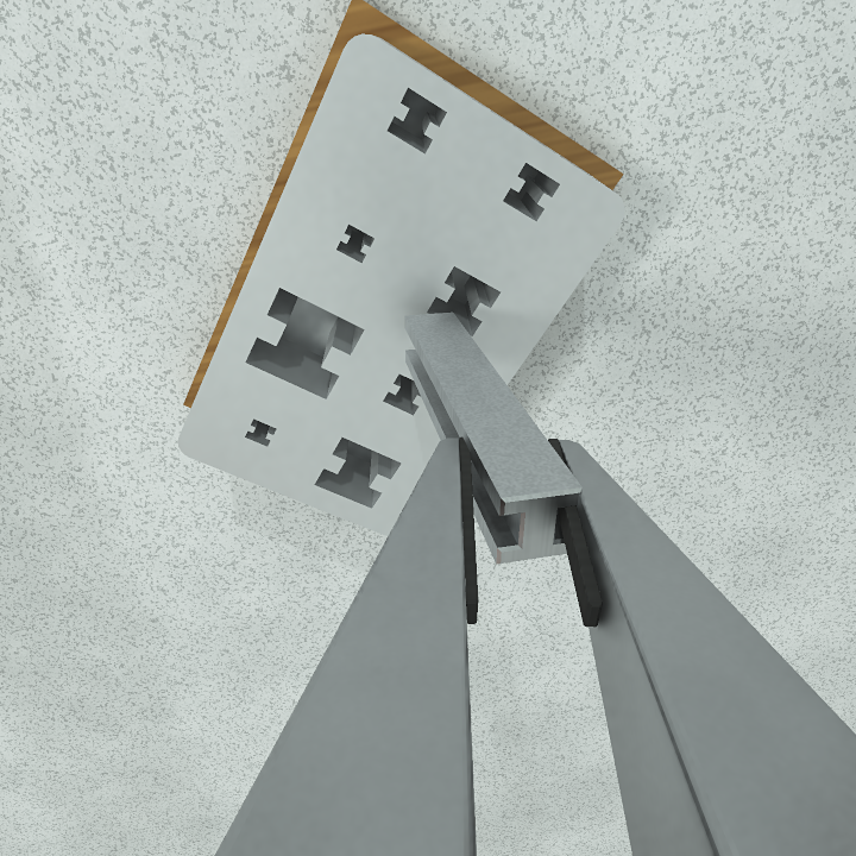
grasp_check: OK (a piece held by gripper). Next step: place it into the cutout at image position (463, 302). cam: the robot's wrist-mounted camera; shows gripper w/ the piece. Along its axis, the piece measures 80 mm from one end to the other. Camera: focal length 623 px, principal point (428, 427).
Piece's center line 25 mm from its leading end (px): (451, 376)
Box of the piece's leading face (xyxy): [406, 313, 450, 358]
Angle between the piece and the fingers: 14°
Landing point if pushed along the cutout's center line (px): (427, 325)
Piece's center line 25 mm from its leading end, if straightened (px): (432, 380)
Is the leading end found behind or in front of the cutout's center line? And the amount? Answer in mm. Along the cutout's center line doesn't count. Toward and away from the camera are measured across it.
Behind, 4.8 mm
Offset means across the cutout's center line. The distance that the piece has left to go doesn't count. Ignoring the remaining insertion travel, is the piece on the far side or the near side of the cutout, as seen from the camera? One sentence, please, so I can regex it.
It is on the far side.
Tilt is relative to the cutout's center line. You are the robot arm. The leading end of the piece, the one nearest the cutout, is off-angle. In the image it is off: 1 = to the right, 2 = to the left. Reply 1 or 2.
2
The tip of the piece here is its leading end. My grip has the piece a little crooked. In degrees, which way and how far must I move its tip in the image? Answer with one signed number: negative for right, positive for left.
-10°
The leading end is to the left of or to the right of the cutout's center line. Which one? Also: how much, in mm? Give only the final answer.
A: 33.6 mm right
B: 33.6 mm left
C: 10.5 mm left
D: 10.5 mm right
C
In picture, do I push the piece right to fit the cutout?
Yes
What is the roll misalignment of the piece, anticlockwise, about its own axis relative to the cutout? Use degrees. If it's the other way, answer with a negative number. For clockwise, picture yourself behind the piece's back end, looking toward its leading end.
29
